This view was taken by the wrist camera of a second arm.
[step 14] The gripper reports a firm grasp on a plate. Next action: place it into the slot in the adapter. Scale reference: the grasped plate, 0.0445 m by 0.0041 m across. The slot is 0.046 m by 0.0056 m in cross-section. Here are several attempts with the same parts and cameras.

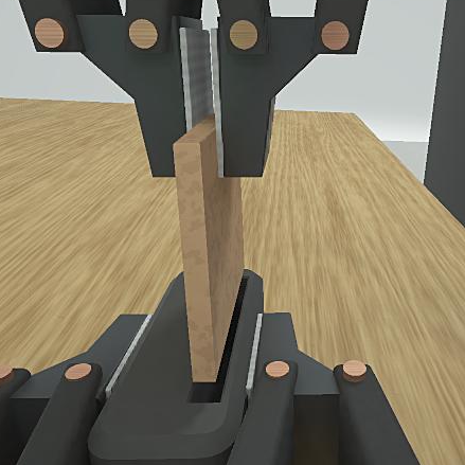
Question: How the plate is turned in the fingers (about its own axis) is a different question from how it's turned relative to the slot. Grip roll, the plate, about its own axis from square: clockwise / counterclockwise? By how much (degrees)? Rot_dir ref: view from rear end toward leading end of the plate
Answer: 0°
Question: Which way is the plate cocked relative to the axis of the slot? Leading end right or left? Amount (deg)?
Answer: 0°
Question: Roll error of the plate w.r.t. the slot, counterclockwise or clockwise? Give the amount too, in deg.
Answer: 0°
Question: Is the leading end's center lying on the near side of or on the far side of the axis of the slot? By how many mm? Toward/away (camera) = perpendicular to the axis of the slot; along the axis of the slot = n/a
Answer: 0.0 mm
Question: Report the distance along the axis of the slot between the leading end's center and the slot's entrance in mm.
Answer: 3.4 mm

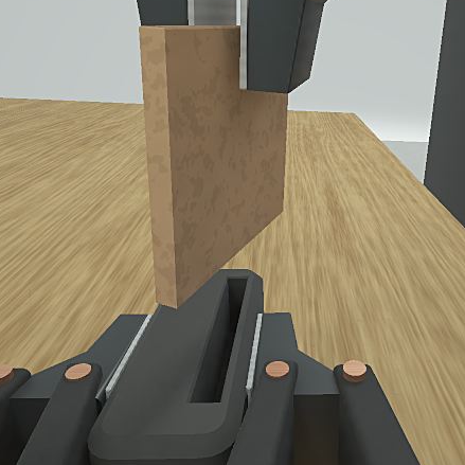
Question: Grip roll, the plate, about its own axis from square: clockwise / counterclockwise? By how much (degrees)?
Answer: 10° clockwise
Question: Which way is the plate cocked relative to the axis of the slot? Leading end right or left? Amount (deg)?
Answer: 3° left
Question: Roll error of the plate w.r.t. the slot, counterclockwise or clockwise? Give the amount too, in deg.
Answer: 21° clockwise
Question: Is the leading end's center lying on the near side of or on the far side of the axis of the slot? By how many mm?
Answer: 3.8 mm to the near side
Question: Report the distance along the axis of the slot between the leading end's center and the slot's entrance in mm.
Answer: 20.9 mm

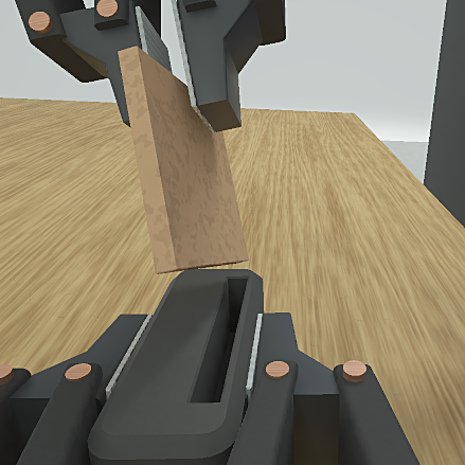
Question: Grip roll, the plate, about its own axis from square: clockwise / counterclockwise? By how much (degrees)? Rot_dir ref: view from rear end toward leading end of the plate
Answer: 10° clockwise
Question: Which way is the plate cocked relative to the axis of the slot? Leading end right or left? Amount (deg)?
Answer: 7° right
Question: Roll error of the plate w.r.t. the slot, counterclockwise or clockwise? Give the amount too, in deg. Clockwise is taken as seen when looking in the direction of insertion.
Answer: 8° clockwise
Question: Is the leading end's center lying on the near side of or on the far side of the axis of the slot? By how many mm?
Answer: 4.0 mm to the far side
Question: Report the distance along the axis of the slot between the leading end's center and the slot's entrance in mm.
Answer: 13.4 mm

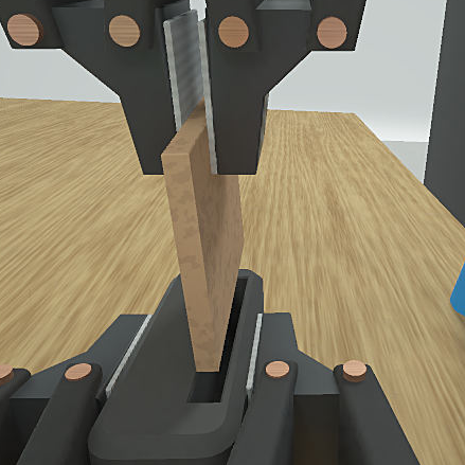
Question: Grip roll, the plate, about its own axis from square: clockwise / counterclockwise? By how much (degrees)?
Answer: 0°
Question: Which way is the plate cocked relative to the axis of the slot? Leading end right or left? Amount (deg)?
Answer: 3° right
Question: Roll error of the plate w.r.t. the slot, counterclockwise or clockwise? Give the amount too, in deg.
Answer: 0°
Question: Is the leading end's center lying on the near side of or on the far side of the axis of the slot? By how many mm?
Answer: 3.0 mm to the far side
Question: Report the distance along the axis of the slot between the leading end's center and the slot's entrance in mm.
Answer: 6.1 mm

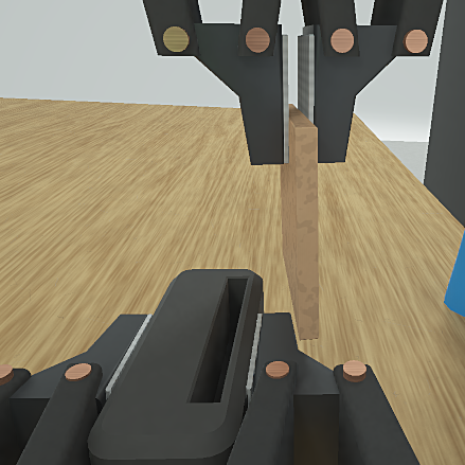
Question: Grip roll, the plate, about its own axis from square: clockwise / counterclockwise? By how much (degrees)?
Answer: 0°
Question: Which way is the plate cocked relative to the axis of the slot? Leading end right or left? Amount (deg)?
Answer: 1° right
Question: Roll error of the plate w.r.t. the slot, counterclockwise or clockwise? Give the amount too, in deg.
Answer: 7° counterclockwise
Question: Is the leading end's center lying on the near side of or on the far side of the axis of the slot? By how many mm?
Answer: 10.3 mm to the far side
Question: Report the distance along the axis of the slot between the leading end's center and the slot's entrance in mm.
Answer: 2.6 mm

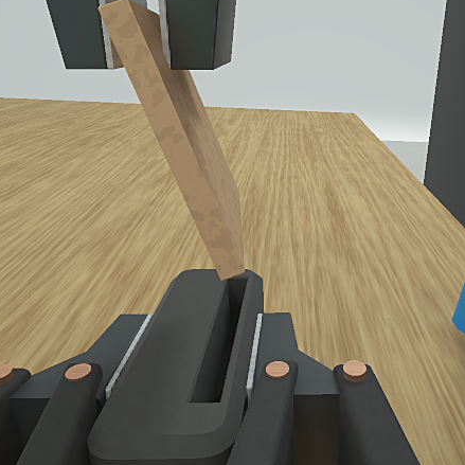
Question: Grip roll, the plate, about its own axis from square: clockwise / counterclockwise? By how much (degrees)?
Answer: 9° counterclockwise
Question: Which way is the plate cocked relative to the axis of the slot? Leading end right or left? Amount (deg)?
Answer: 19° right
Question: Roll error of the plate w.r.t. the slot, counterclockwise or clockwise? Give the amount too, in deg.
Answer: 9° counterclockwise
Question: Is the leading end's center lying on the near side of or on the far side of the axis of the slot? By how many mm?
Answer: 2.5 mm to the near side
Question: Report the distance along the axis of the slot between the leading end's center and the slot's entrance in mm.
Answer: 25.1 mm

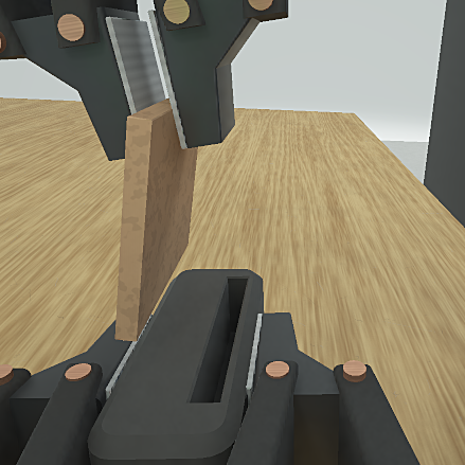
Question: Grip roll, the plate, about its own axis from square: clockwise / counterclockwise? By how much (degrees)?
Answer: 0°
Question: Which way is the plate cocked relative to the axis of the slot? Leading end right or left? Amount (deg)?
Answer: 9° left
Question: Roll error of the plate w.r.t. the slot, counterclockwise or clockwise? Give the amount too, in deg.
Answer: 0°
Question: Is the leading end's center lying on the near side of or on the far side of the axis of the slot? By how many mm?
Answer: 12.1 mm to the far side
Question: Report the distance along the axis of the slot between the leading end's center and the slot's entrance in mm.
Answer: 6.5 mm

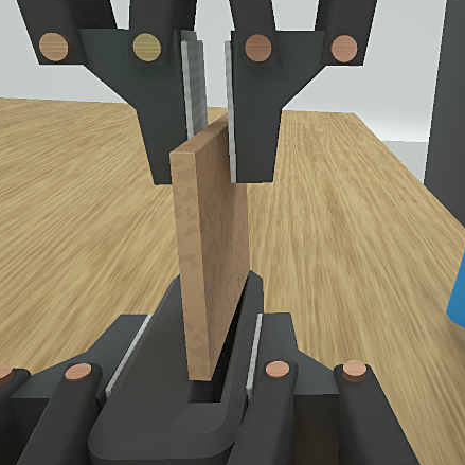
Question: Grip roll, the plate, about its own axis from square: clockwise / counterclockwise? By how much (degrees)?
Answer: 7° clockwise
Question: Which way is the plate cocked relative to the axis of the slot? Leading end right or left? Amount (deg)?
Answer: 0°
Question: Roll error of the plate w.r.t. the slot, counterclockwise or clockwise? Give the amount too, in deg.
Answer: 3° clockwise
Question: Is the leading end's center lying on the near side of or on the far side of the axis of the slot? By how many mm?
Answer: 2.9 mm to the far side
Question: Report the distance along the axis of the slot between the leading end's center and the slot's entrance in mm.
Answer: 1.2 mm
